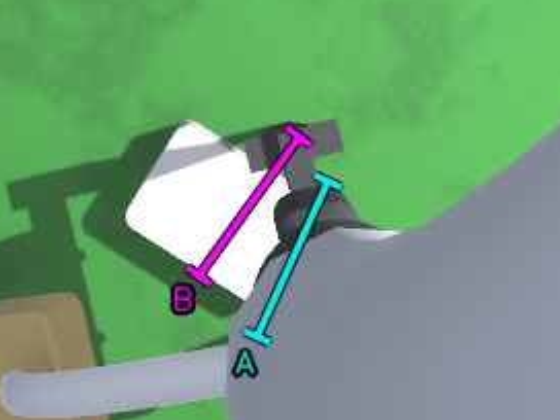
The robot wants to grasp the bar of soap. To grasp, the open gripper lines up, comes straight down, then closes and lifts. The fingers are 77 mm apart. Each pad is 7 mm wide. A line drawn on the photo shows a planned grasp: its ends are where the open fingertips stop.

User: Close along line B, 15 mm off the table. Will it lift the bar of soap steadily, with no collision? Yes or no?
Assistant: Yes
